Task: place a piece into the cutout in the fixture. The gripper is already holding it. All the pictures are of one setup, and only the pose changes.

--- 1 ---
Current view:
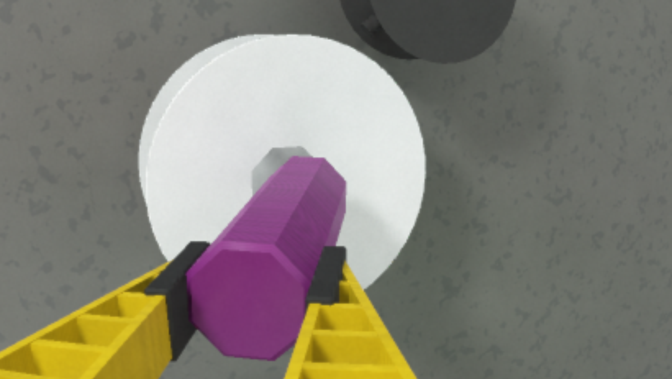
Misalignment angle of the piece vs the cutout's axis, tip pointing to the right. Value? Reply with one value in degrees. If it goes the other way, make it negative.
25
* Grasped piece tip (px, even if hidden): (307, 194)
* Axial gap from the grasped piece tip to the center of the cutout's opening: 15.4 mm

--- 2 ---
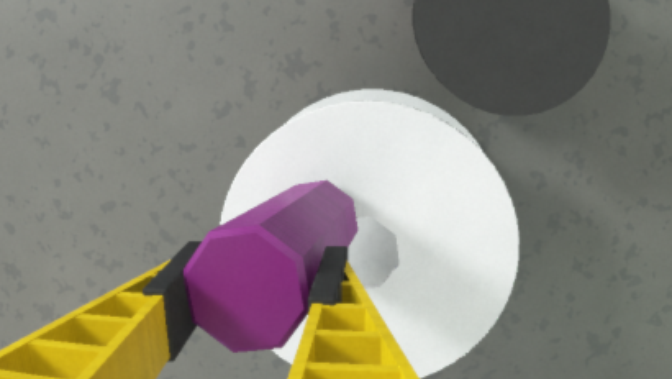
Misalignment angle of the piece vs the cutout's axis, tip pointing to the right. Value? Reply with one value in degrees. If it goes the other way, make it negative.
4
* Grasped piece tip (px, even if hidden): (318, 219)
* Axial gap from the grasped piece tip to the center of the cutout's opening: 3.9 mm

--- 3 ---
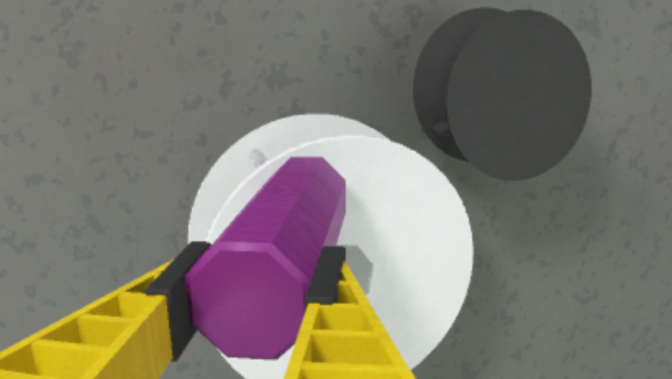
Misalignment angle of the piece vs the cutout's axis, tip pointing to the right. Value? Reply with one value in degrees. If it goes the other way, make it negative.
22
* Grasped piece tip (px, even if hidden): (307, 194)
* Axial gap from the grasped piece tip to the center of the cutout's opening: 4.3 mm
